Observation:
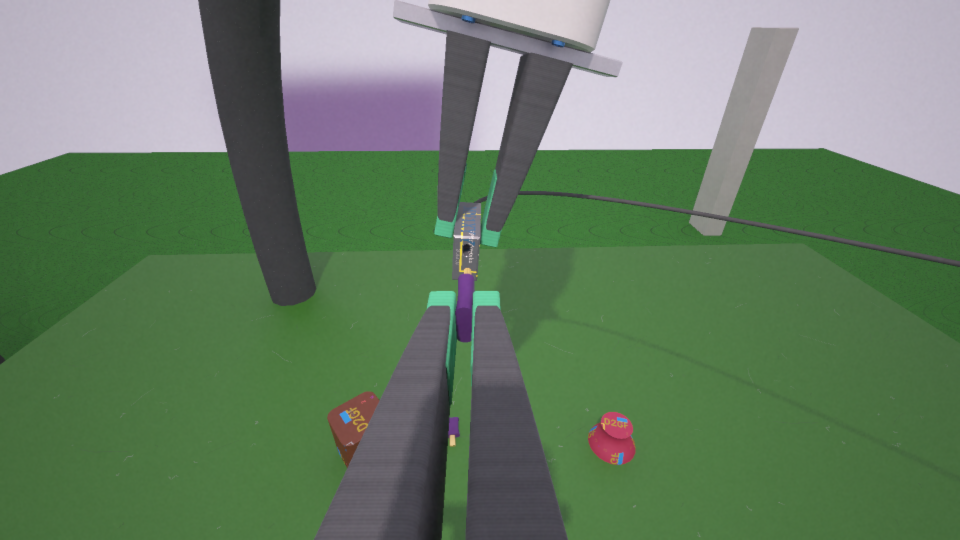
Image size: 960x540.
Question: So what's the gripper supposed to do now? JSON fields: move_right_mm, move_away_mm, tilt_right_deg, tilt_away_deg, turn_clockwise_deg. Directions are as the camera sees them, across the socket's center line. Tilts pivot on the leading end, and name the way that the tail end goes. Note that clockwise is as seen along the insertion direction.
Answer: {"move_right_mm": -1.1, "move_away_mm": 2.1, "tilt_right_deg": 0, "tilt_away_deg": 0, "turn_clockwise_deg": 5}
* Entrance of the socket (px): (466, 250)
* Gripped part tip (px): (467, 273)
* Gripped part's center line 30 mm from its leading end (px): (464, 322)
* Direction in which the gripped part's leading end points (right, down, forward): [0.00, -0.55, 0.83]
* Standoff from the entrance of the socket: 21.8 mm
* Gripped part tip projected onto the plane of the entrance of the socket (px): (469, 246)
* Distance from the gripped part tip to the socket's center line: 2.4 mm
